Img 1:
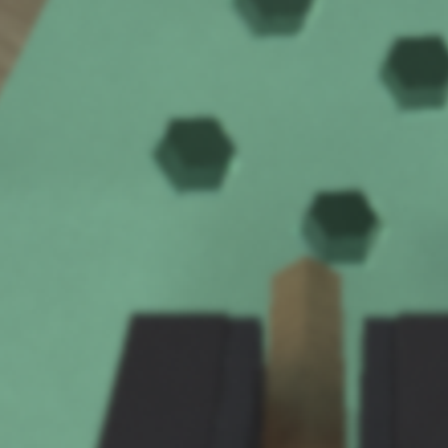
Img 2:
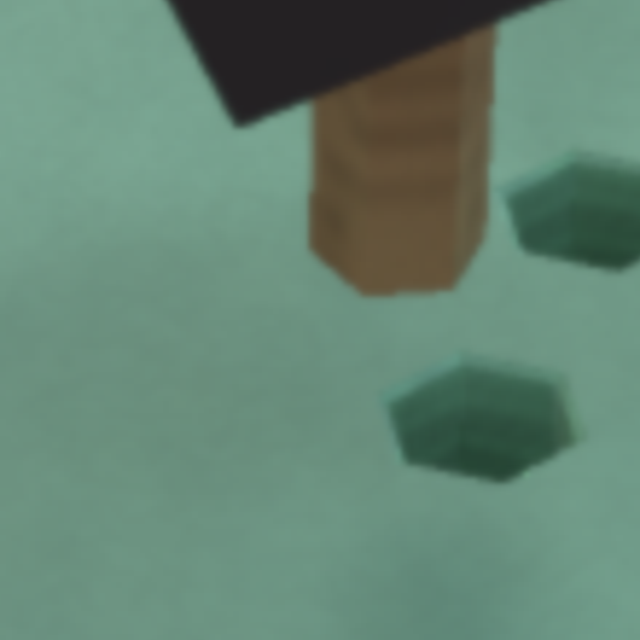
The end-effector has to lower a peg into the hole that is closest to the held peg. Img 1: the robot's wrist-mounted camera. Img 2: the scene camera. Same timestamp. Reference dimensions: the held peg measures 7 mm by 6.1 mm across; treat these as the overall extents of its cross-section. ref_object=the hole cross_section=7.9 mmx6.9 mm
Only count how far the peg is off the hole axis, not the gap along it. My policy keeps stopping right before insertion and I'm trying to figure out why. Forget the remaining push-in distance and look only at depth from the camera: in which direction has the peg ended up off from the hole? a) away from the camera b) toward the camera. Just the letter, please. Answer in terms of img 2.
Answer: a

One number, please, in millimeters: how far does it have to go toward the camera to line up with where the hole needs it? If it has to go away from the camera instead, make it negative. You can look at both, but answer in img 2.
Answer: +2.1 mm

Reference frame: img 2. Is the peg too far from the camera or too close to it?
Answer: Too far from the camera, by 2.1 mm.

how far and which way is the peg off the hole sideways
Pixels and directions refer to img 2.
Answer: 3.3 mm left

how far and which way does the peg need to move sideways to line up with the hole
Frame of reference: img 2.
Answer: 3.3 mm right

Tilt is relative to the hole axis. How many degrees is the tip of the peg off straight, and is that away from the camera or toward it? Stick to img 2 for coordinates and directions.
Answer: 4°, away from the camera

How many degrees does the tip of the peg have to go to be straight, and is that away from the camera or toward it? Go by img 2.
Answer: 4°, toward the camera
